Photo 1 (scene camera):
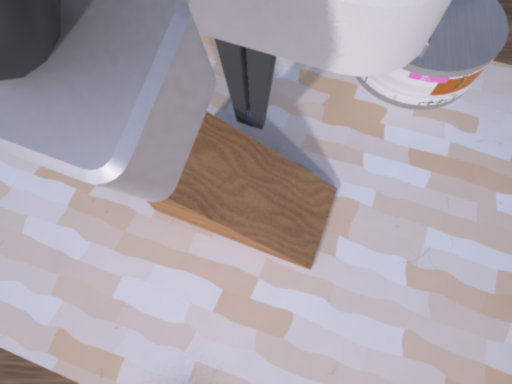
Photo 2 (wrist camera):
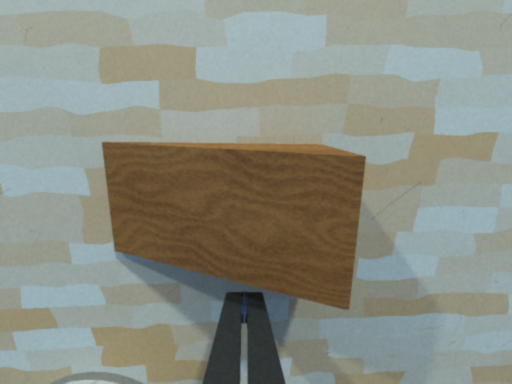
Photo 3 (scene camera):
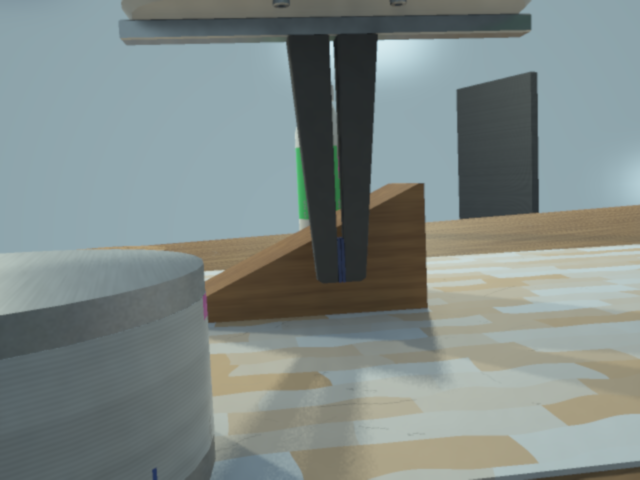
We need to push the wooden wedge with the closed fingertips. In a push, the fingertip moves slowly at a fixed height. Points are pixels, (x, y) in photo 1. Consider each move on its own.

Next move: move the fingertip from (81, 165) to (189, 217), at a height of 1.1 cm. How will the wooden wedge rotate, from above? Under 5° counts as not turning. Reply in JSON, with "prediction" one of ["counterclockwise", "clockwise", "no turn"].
{"prediction": "counterclockwise"}

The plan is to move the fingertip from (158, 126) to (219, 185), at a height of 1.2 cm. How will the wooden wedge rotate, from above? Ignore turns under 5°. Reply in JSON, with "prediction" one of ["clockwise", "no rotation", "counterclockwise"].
{"prediction": "no rotation"}

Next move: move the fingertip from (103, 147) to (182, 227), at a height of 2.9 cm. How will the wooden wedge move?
It slides, and turns counterclockwise by about 40° (seen from above).
